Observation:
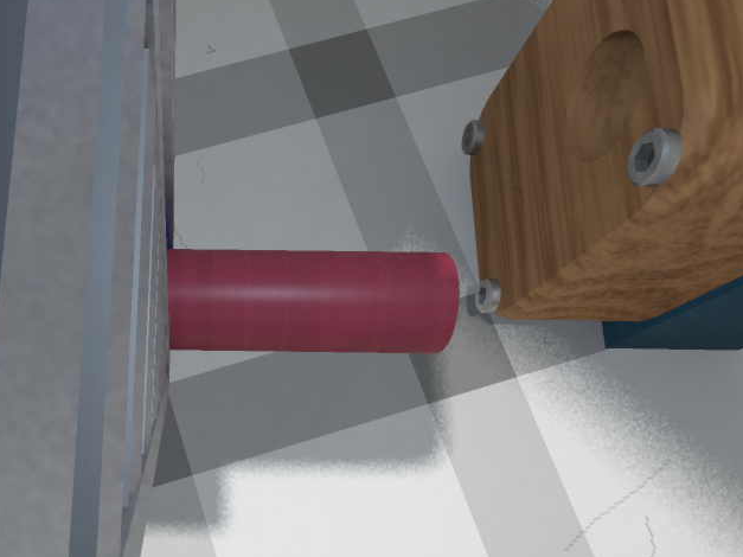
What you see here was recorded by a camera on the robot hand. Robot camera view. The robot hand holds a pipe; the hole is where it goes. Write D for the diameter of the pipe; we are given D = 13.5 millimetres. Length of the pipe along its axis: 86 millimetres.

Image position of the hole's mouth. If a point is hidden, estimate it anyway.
(601, 98)

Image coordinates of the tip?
(438, 303)

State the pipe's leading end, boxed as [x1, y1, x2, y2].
[420, 252, 459, 353]

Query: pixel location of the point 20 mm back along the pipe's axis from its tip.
(290, 301)

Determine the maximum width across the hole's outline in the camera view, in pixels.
139

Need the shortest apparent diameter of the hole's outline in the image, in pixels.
66

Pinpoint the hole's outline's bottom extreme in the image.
(588, 161)

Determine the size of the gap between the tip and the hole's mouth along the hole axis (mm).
17.3

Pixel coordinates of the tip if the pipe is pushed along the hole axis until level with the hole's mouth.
(566, 305)

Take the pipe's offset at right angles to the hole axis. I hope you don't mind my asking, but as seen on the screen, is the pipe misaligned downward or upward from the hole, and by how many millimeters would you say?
Downward, 25.4 mm

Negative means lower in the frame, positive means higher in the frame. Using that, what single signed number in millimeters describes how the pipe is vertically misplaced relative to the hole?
-25.4 mm

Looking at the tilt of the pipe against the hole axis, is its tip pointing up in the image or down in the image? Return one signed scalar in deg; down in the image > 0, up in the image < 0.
0

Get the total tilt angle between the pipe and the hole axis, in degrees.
0
